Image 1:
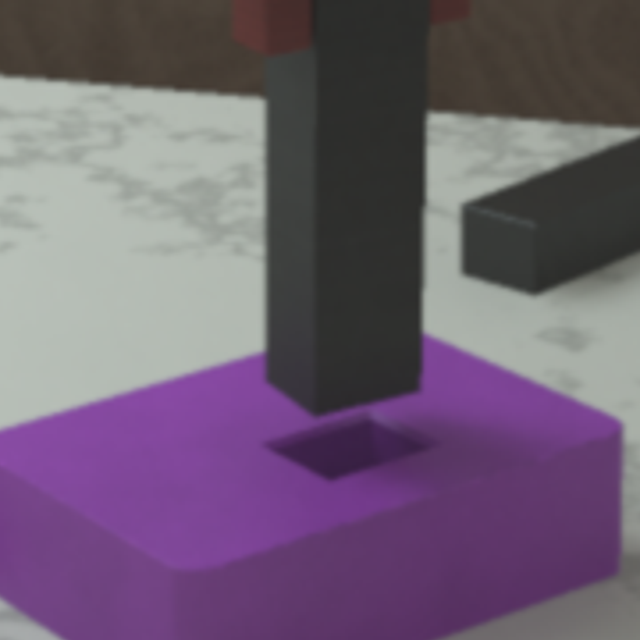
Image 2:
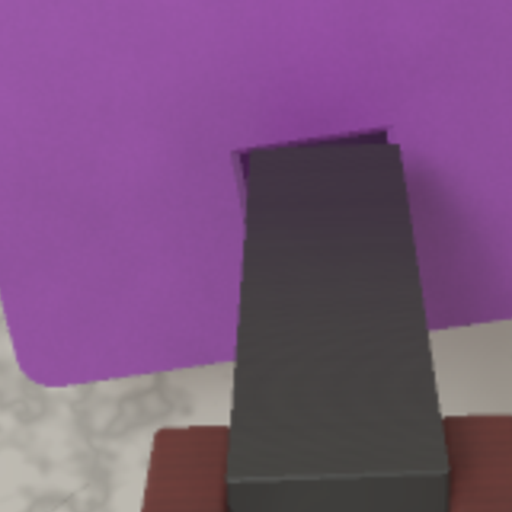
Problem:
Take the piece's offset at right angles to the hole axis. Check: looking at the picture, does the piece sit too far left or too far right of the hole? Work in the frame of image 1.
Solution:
Too far left
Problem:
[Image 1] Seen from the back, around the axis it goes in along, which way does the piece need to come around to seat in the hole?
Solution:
Counterclockwise
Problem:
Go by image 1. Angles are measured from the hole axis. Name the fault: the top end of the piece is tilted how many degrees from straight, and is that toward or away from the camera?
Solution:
2.2 degrees toward the camera
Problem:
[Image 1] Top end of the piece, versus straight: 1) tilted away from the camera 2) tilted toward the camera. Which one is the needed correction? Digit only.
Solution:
1
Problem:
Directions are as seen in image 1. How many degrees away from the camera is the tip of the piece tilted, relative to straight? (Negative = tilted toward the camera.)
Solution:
2.2°
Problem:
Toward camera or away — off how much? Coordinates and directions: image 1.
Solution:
3.7 mm away from the camera.
